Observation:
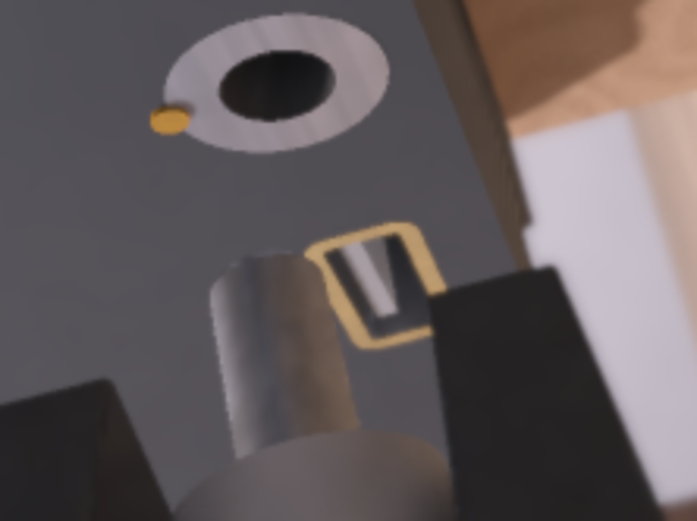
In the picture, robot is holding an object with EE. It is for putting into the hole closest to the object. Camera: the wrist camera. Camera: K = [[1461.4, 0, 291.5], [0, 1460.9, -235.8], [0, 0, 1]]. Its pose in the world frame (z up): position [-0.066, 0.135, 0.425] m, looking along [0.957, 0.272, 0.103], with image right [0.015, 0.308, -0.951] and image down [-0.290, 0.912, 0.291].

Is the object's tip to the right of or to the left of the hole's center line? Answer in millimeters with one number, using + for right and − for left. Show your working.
Tip at [264, 273], hole at [277, 85]
Gap along the axis ≈ 9.1 mm
Pushed straight in, it lands at [245, 113]
Its miss has a component of 35.1 px left
Scale that way ≈ 19.28 px/mm
Offset = 35.1 / 19.28 = 1.8 mm
Final answer: -1.8

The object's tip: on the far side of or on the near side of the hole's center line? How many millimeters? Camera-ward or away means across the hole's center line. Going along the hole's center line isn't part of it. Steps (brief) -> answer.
Tip at [264, 273], hole at [277, 85]
Gap along the axis ≈ 9.1 mm
Pushed straight in, it lands at [245, 113]
Its miss has a component of 23.1 px to the far side
Scale that way ≈ 11.4 px/mm
Offset = 23.1 / 11.4 = 2.0 mm
Final answer: 2.0 mm to the far side

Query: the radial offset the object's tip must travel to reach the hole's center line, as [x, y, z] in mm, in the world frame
[-0.7, -1.4, -2.2]

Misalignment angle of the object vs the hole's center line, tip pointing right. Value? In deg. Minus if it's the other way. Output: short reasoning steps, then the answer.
Tip at [264, 273]
10 mm back along its center line: [305, 480]
If it were straight, that would be at [289, 488]
The difference has a component of 17.5 px right
At about 23.52 px/mm, that's 17.5 / 23.52 = 0.7 mm
Its tail end leans asin(0.7 / 10) = 4° that way, so its tip points left
Final answer: -4

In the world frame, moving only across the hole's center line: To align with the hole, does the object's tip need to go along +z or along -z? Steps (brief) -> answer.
Move right ≈ 1.8 mm, along [0.10, 0.20, -0.97]
Move to the far side ≈ -2.0 mm, along [0.43, 0.88, 0.23]
z: 1.8 × -0.97 + -2.0 × 0.23 = -2.2 mm
Final answer: -z

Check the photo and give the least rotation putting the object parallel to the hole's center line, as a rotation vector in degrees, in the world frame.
[2, 4, -1]

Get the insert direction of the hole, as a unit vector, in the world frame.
[0.90, -0.44, 0.00]

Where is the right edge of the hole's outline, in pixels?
[336, 77]
